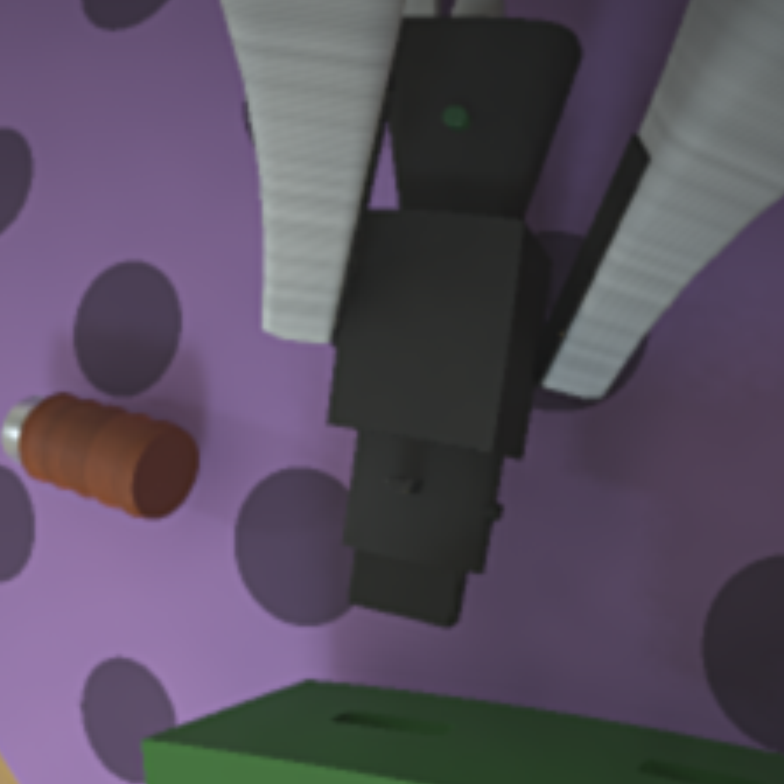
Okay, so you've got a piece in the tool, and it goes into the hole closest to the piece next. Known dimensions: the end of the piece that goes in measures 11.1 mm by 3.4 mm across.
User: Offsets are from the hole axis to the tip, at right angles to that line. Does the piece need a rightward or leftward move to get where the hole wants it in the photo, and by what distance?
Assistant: Leftward, 1.1 mm

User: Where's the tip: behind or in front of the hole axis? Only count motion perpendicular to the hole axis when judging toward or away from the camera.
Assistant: behind

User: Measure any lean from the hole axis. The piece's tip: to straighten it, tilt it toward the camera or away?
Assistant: Toward, by 3°.

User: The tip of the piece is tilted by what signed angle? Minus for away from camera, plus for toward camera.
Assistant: -3°

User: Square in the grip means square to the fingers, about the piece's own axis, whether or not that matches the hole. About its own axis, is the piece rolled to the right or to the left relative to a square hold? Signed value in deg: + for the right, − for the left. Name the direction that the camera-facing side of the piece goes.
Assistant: -29

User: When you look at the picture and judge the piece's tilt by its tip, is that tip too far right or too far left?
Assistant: The tip is too far left.

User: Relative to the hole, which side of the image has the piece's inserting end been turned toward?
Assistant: Left

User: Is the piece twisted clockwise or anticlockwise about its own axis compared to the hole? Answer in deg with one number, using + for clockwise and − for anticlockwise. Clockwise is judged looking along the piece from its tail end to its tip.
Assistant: -8
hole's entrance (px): [392, 722]
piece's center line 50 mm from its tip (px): [468, 136]
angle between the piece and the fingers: 45 deg
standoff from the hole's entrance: 0.0106 m
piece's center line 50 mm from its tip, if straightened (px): [372, 138]
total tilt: 11 deg
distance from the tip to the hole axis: 0.0030 m
